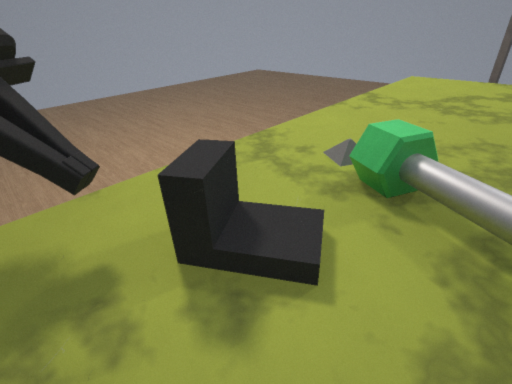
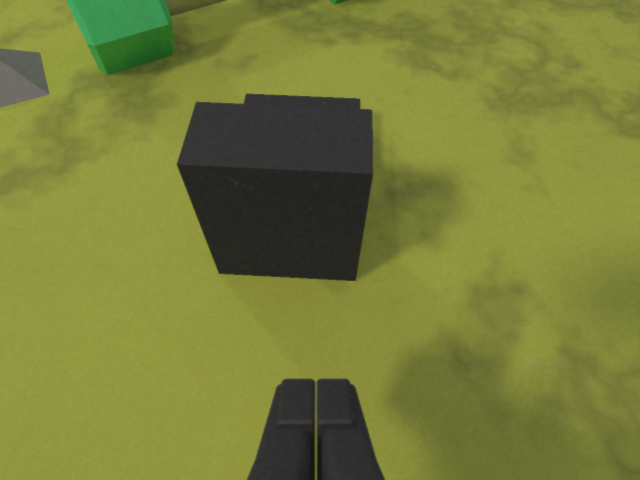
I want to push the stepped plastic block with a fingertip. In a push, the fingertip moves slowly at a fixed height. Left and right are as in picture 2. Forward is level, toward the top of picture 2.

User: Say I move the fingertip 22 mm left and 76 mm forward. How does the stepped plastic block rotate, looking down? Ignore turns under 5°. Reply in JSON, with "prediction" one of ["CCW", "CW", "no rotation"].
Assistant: {"prediction": "CW"}

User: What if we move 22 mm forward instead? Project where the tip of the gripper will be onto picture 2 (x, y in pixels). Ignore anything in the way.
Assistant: (316, 325)

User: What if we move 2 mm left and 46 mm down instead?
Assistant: (308, 446)
